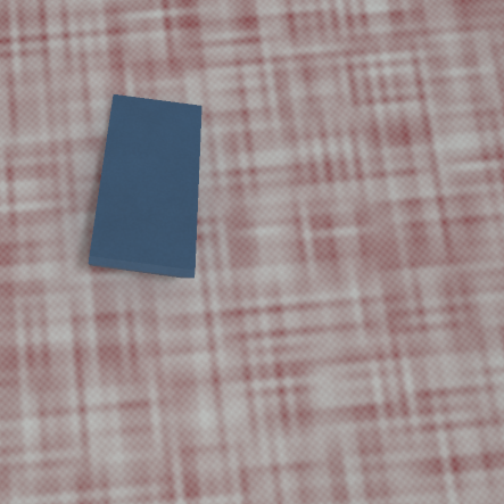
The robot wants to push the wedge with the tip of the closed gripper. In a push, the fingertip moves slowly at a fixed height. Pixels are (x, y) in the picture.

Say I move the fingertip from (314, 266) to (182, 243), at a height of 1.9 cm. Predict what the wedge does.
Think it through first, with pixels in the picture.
In the picture, it goes mostly left.
The center of mass is at (145, 204). Projected to the push's height, it's at (148, 200).
The push's line passes below the center of mass.
Pushing left, below the center of mass, turns it clockwise.
Answer: It slides, and turns clockwise by about 25° (seen from above).
